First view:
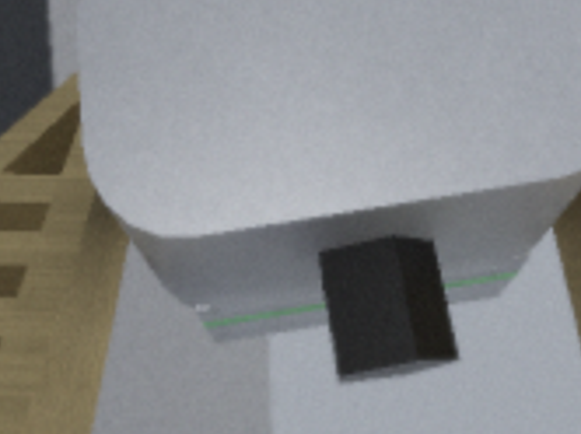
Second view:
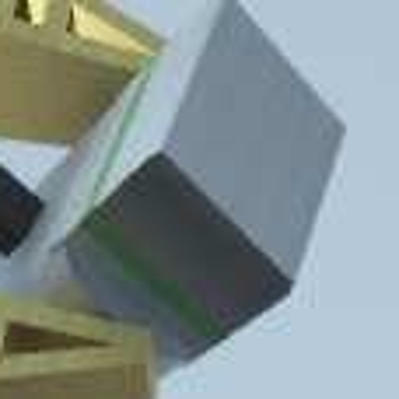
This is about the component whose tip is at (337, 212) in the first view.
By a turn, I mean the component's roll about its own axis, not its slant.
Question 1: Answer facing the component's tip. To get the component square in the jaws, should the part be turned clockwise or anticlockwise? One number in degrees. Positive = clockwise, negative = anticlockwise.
-10

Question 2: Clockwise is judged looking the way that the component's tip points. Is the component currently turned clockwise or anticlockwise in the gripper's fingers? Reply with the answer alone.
anticlockwise

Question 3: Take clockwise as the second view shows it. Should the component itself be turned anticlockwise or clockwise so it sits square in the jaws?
anticlockwise

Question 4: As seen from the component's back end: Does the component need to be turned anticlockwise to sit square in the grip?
no
